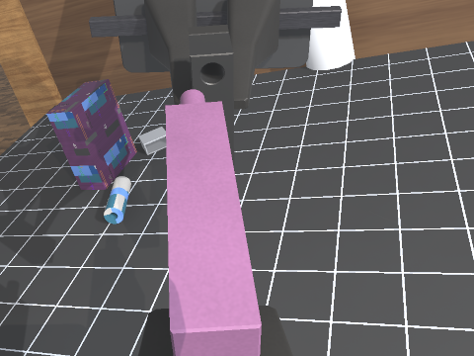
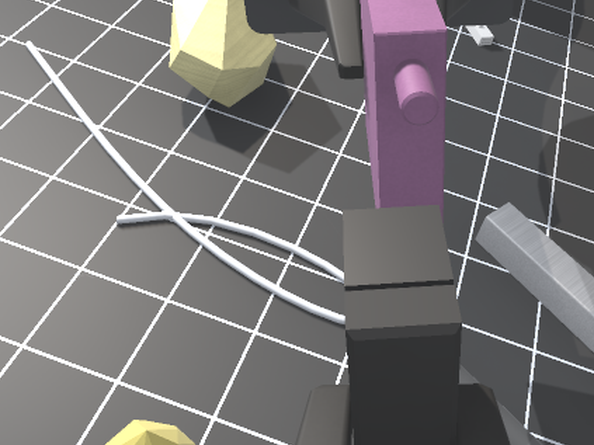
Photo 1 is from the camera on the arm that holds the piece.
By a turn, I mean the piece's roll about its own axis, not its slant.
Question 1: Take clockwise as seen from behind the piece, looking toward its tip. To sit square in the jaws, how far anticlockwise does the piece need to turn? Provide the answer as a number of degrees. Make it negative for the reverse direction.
0
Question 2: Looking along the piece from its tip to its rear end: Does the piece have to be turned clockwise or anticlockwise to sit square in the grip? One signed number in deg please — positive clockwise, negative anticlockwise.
0
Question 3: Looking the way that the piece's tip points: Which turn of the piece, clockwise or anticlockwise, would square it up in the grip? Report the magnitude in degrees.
0°
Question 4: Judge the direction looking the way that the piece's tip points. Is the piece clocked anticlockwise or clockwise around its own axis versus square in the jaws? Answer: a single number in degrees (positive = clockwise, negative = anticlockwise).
0
